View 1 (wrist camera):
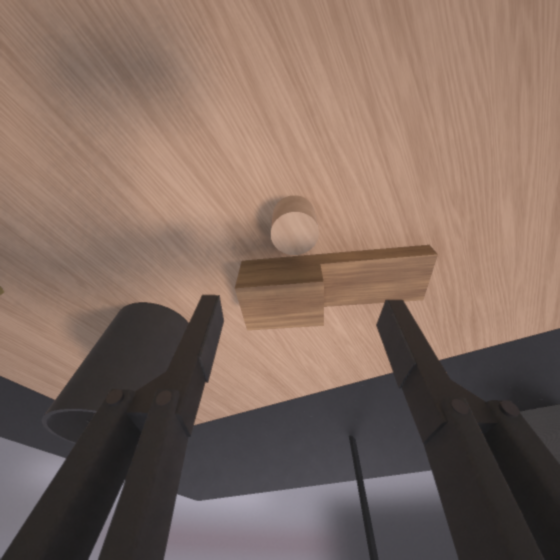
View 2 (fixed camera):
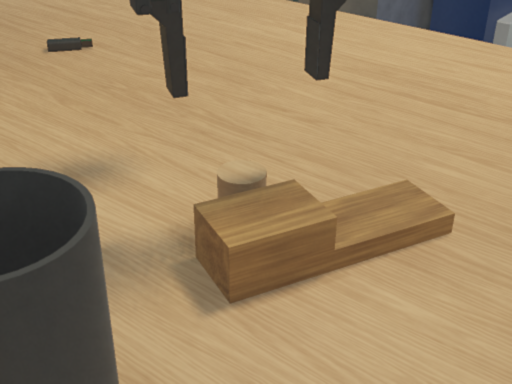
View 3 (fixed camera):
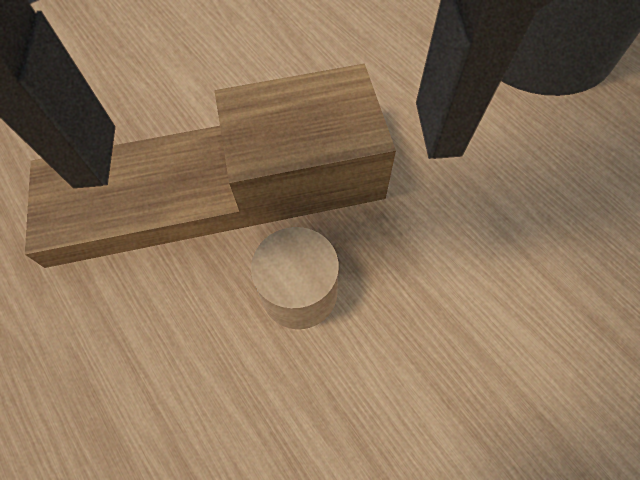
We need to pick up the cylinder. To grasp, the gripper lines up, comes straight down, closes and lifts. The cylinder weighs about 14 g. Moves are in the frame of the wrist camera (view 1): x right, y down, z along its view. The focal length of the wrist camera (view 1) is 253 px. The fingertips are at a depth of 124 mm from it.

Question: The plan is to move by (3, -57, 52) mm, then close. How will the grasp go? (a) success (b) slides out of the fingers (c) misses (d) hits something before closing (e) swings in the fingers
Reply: a

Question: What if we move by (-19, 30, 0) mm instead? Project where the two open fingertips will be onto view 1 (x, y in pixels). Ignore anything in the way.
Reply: (182, 369) and (340, 373)

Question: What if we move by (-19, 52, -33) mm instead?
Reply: (147, 465) and (363, 472)

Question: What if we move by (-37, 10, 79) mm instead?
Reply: (198, 310) and (294, 312)

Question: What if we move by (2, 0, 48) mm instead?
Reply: (241, 300) and (355, 303)

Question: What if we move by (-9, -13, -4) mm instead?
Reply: (202, 280) and (365, 285)

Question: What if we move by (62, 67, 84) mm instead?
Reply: (320, 378) and (415, 381)

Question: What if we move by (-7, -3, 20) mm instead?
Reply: (218, 299) and (353, 303)

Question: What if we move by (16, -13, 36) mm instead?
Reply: (260, 281) and (382, 285)
